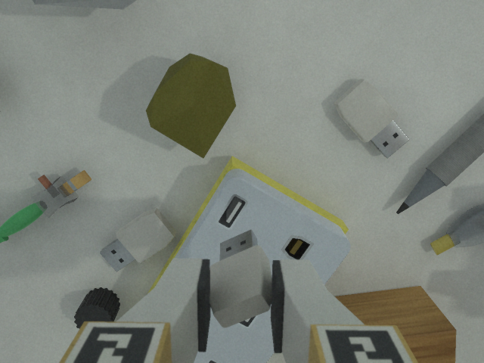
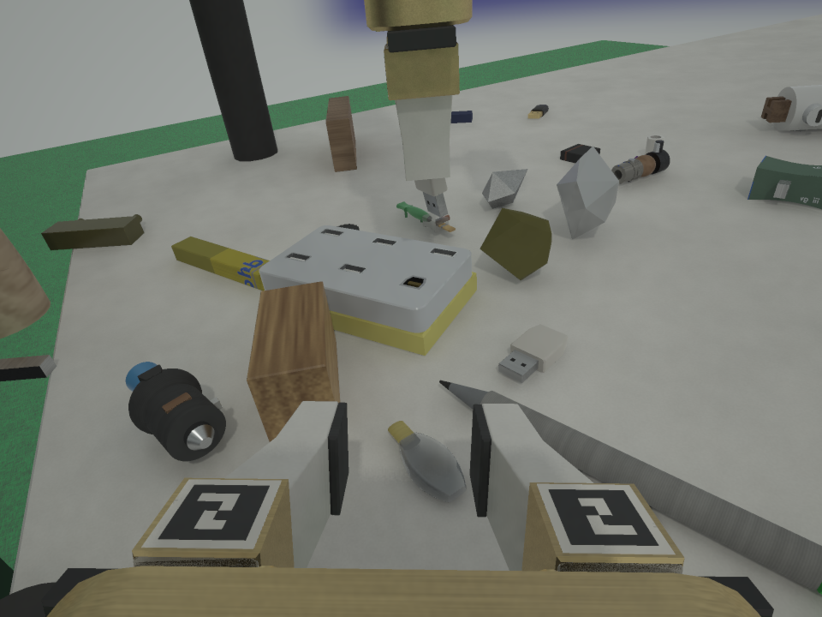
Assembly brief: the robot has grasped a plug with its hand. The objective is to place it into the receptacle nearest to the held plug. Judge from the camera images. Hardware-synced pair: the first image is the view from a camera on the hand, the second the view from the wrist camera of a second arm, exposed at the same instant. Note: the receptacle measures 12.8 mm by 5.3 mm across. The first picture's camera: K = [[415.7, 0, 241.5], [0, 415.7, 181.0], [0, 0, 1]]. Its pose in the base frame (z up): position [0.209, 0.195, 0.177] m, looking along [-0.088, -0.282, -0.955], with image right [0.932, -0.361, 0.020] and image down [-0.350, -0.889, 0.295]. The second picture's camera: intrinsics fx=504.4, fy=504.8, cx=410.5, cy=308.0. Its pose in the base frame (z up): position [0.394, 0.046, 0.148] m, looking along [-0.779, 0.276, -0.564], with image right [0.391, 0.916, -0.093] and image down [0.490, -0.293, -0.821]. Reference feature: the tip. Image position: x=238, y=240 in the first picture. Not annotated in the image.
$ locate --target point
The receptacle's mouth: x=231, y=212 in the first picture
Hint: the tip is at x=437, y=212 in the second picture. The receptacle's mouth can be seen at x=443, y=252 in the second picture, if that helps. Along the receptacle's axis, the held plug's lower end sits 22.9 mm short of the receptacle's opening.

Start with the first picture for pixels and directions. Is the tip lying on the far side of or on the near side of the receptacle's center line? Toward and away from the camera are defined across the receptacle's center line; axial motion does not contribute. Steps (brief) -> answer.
The first picture: tip at x=238, y=240, receptacle at x=231, y=212
The second picture: tip at x=437, y=212, receptacle at x=443, y=252
Let g be the gap along the axis, d the offset away from the first picture's camera, and s the offset to the right in the first picture
s ≈ 2.3 mm
In the first picture it looks 9.6 mm out along the axis: 0.36 g + 0.93 d - 0.02 s = 9.6
In the second picture it looks 19.0 mm out along the axis: 0.88 g - 0.03 d - 0.47 s = 19.0
Solving: g = 22.9 mm, d = 1.5 mm
=> Far side
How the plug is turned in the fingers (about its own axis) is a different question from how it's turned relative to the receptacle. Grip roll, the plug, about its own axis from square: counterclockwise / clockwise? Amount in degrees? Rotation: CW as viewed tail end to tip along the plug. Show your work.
Across its tip, its midline runs from x=222, y=247 to x=254, y=233
Square in the fingers, that would run from x=220, y=240 to x=256, y=240
So it's rolled about 28° counterclockwise
=> Counterclockwise, 28°
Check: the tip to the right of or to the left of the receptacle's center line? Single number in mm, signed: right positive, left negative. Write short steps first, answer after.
Tip at x=238, y=240, receptacle at x=231, y=212
Gap along the axis ≈ 22.9 mm
Pushed straight in, it lands at x=237, y=215
Its miss has a component of 5.8 px right
Scale that way ≈ 2.56 px/mm
Offset = 5.8 / 2.56 = 2.3 mm
=> 2.3
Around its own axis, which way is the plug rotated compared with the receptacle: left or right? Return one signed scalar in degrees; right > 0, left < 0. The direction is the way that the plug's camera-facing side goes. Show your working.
Across its tip, its midline runs from x=222, y=247 to x=254, y=233
Matched to the receptacle, that would run from x=229, y=253 to x=247, y=227
So it's rolled about 31° right
=> 31
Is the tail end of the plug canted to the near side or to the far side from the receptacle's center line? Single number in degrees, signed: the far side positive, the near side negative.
10
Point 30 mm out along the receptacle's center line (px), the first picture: x=231, y=246
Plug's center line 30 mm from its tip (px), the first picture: x=241, y=304
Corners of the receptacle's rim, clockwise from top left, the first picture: x=234, y=195, x=246, y=202, x=229, y=228, x=217, y=222
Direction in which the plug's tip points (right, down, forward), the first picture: [-0.03, -0.46, 0.89]
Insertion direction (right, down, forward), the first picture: [-0.02, -0.29, 0.96]
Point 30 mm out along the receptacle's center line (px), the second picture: x=439, y=196
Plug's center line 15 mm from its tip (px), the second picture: x=430, y=183
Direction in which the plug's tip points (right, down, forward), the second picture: [0.26, 0.78, 0.56]
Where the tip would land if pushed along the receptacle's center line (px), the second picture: x=440, y=254
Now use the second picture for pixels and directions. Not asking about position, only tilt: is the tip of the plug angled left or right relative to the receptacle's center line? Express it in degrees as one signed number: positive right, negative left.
10
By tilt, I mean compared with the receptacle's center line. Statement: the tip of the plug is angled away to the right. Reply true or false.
true
